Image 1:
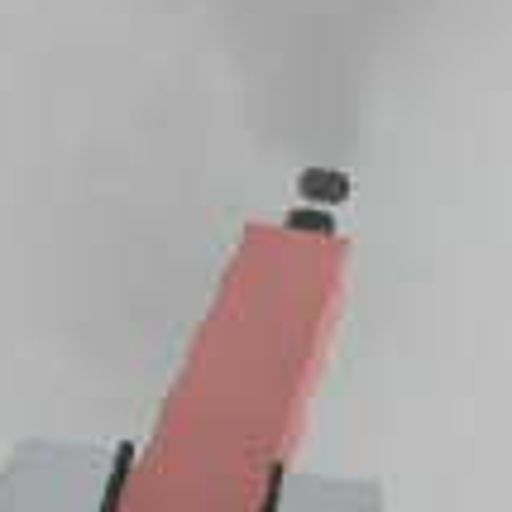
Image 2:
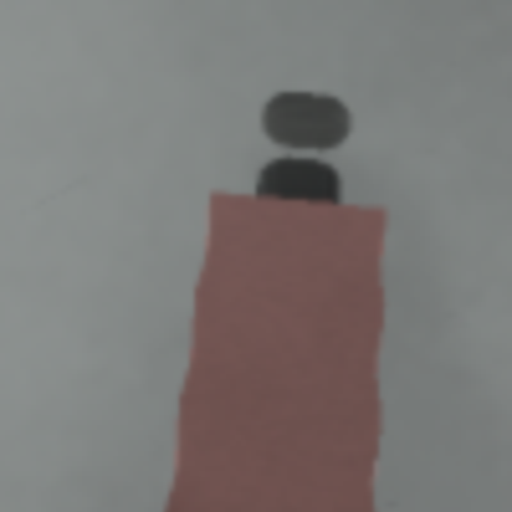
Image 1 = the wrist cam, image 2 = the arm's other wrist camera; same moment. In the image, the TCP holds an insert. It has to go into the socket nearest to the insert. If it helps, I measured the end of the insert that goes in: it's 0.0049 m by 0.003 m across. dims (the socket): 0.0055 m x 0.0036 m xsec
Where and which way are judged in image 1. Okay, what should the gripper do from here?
It's lined up and straight, so guide it straight in.
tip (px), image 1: x=312, y=220
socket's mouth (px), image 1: x=323, y=186
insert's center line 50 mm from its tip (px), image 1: x=222, y=455
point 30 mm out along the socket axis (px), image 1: x=280, y=301
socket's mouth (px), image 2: x=306, y=120
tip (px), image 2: x=300, y=178
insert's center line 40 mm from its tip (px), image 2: x=271, y=503
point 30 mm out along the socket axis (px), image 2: x=287, y=333
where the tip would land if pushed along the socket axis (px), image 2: x=305, y=117
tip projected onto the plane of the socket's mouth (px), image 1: x=324, y=188

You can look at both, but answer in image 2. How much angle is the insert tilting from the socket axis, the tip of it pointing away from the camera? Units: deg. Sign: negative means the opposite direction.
0
